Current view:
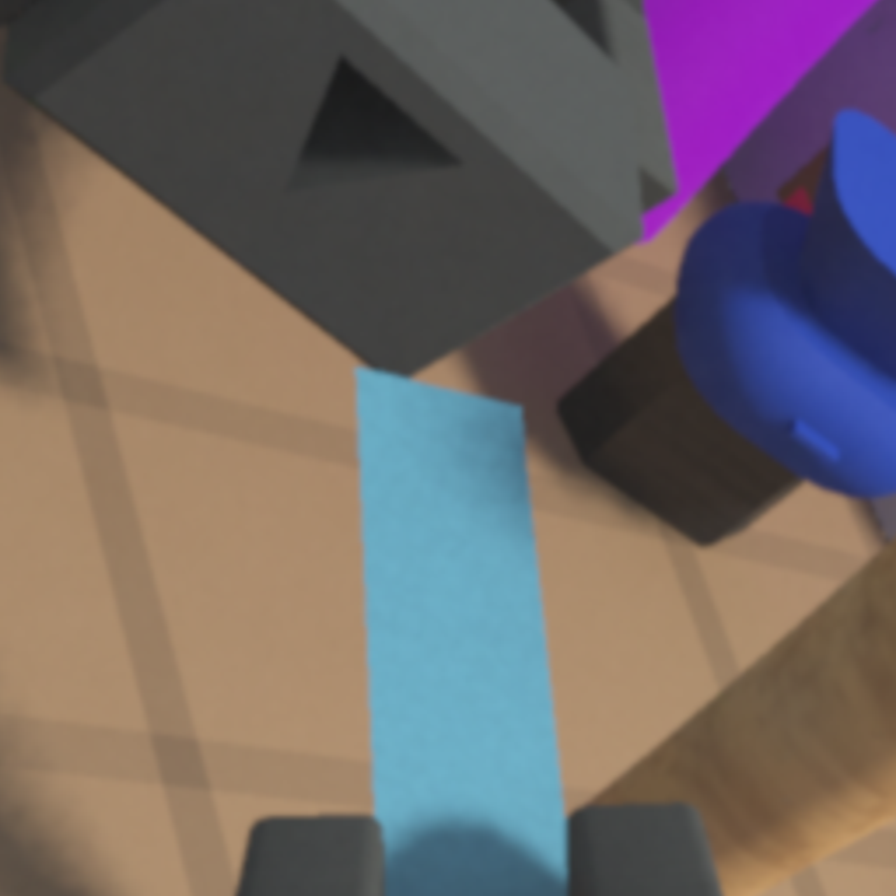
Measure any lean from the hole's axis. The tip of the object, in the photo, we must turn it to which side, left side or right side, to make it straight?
right
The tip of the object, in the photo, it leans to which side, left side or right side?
left
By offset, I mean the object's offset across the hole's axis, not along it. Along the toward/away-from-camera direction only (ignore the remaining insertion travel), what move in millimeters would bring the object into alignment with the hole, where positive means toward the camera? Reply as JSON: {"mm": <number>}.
{"mm": 2.1}
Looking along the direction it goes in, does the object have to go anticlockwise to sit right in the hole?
No
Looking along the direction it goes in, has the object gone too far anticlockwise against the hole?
Yes
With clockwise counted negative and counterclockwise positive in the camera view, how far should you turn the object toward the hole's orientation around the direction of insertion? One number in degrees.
-30°
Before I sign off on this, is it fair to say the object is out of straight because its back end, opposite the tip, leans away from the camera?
No
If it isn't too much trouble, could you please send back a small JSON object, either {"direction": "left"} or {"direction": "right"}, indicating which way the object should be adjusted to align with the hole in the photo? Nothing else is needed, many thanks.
{"direction": "left"}
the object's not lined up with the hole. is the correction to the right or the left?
to the left
